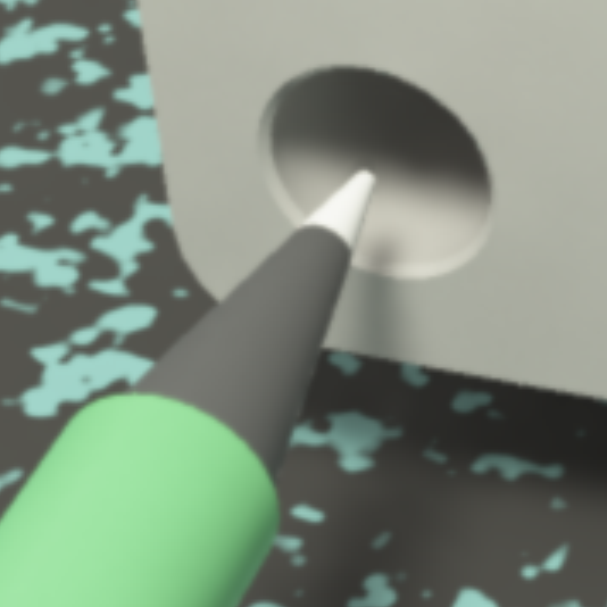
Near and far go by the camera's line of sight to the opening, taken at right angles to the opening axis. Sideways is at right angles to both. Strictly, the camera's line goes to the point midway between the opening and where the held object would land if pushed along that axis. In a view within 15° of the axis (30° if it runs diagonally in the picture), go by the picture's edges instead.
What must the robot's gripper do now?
It's lined up and straight, so push it straight in.
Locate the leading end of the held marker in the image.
x=366, y=180
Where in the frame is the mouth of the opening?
x=375, y=173
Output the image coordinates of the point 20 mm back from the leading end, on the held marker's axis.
x=244, y=370
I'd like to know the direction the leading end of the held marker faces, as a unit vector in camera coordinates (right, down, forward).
[0.25, -0.51, 0.82]
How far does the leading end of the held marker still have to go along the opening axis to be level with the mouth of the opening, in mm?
1.3 mm
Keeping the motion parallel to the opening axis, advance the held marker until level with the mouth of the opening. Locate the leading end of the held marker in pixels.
x=373, y=169
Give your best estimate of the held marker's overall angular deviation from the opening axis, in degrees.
2
